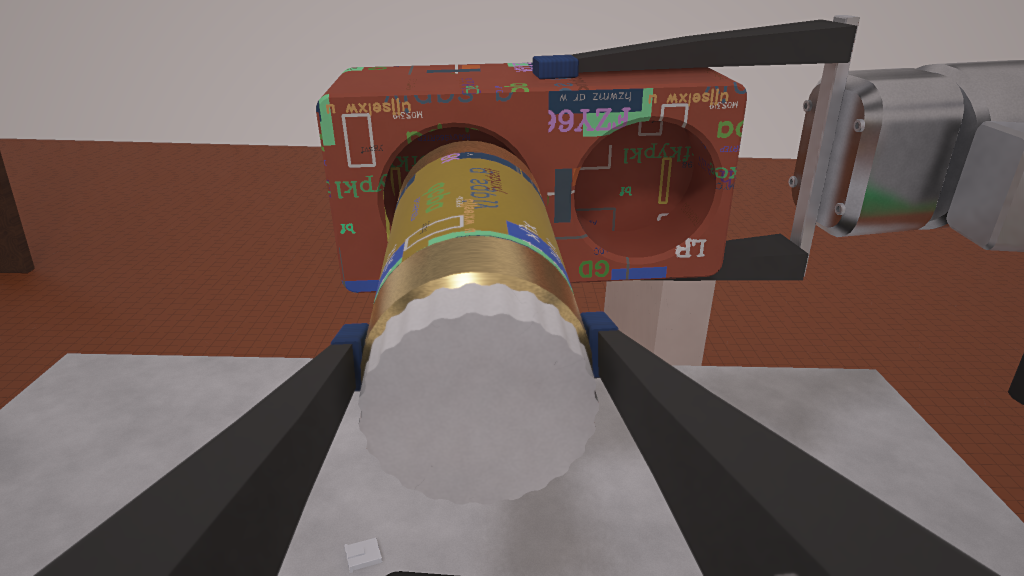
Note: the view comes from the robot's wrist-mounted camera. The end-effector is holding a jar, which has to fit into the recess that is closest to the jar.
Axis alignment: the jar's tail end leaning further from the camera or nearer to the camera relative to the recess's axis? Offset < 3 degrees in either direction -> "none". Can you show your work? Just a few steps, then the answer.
If it were straight, the jar would be seen about 21° from end-on
It's seen about 21° from end-on
Its tail end leans 21 - 21 = 0°
So: none
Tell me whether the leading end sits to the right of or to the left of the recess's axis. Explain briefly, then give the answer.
Leading end at [470, 209], recess at [457, 201]
Gap along the axis ≈ 7.4 mm
Pushed straight in, it lands at [470, 202]
Its miss has a component of 12.5 px to the right
Scale that way ≈ 2.77 px/mm
Offset = 12.5 / 2.77 = 4.5 mm
So: Right
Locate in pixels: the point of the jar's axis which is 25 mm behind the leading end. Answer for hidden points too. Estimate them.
[471, 238]
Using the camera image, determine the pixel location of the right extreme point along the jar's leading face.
[535, 208]
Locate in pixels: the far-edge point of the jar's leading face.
[471, 269]
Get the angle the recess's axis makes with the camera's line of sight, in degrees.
20
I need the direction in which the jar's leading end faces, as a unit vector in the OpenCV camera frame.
[-0.07, -0.46, 0.88]
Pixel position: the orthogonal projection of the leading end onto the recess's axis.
[457, 209]
